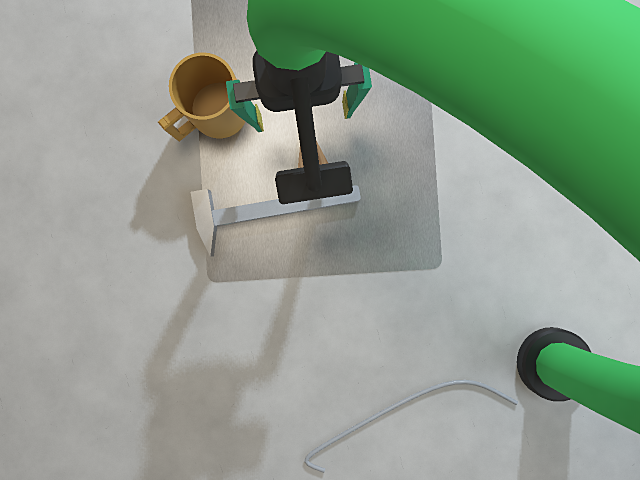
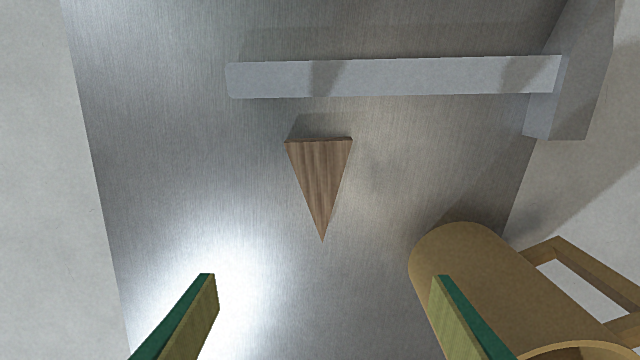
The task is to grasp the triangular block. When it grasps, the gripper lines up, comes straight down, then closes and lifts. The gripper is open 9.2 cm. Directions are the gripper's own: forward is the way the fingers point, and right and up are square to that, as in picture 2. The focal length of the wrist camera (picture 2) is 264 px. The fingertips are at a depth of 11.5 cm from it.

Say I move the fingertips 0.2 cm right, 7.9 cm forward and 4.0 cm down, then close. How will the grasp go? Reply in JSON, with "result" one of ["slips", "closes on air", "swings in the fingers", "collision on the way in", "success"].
{"result": "closes on air"}

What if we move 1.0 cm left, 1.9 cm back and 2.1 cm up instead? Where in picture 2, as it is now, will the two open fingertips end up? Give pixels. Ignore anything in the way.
(160, 281) and (428, 283)

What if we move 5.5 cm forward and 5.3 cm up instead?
(242, 146) and (405, 146)
